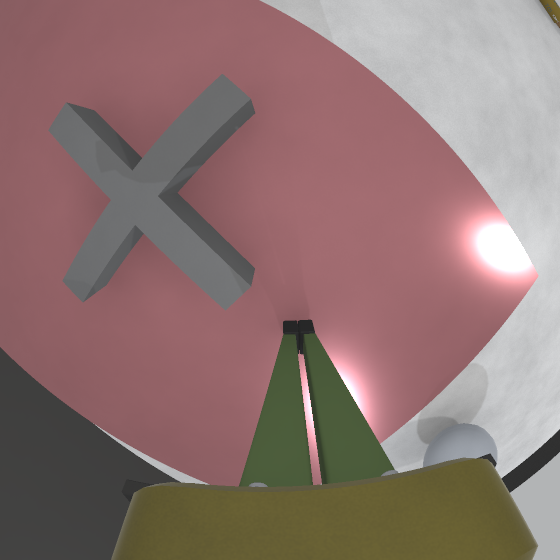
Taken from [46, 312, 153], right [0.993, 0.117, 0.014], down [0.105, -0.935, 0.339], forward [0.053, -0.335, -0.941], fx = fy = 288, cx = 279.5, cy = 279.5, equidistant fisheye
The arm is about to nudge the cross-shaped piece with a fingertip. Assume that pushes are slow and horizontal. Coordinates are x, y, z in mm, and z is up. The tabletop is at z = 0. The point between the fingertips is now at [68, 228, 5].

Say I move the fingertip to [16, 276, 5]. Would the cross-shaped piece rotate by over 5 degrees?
No

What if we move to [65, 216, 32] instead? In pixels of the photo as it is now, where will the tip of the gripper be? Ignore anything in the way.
[292, 375]

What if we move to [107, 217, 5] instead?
[355, 350]
